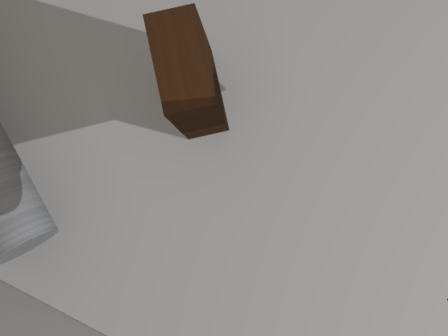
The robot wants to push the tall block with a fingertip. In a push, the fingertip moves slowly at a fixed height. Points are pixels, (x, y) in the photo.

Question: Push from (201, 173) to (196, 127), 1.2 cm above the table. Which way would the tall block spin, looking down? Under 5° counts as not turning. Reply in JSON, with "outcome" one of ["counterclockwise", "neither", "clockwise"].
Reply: {"outcome": "neither"}
